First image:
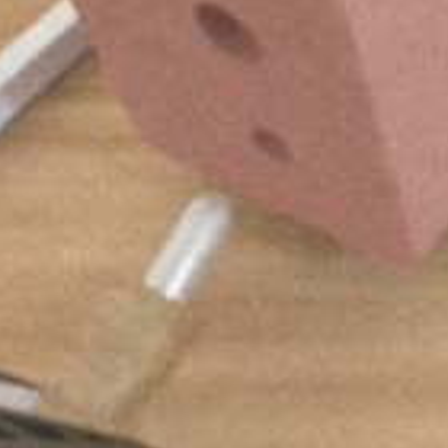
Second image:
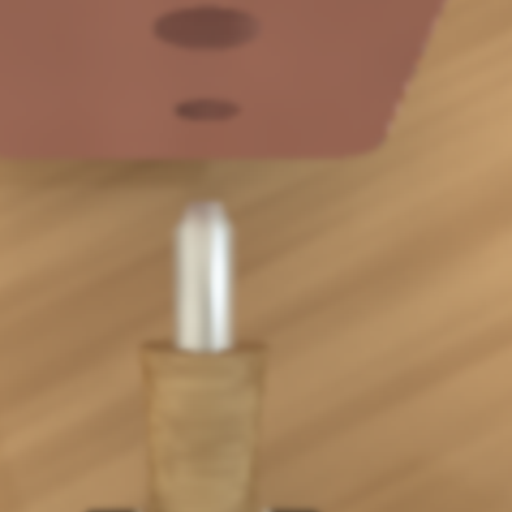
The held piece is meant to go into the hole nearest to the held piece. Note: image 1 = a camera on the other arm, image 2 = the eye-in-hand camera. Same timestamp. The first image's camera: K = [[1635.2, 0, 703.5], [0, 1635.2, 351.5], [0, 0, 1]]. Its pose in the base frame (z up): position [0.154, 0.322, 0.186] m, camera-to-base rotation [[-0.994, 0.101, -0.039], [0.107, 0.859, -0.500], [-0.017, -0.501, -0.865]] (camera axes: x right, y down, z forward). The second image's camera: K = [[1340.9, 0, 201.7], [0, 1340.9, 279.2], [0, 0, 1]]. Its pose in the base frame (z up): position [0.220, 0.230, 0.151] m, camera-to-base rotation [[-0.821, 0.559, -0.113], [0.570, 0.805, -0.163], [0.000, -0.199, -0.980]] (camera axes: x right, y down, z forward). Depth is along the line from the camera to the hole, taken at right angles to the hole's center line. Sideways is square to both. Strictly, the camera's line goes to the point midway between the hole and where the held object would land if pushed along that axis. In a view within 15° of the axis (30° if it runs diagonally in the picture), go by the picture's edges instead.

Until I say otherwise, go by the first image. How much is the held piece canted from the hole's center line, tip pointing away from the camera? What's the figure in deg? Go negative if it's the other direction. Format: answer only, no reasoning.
-14
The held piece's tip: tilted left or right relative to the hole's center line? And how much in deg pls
Left, 9°
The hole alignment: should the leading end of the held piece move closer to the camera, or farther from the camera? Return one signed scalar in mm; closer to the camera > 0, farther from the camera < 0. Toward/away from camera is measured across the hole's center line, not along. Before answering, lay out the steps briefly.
The first image: tip at [222, 196], hole at [274, 147]
The second image: tip at [204, 202], hole at [206, 110]
Let g be the gap along the axis, d the offset away from the first image's camera, and s the offset to the right in the first image
s ≈ -0.9 mm
In the first image it looks 8.3 mm out along the axis: 0.92 g + 0.39 d = 8.3
In the second image it looks -0.2 mm across the axis (right is positive): -0.56 d + 0.83 s = -0.2
Solving: g = 9.4 mm, d = -1.0 mm
Final answer: -1.0
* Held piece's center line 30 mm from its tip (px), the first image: [90, 419]
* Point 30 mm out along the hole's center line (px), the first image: [117, 334]
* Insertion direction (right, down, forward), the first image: [0.48, -0.76, 0.43]
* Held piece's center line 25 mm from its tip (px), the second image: [203, 465]
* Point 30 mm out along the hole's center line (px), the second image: [206, 423]
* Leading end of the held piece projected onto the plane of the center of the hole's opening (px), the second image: [205, 105]
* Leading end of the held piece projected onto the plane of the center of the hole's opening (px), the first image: [270, 139]
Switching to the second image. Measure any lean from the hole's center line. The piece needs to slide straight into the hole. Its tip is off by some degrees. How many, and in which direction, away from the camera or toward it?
17 degrees, toward the camera.
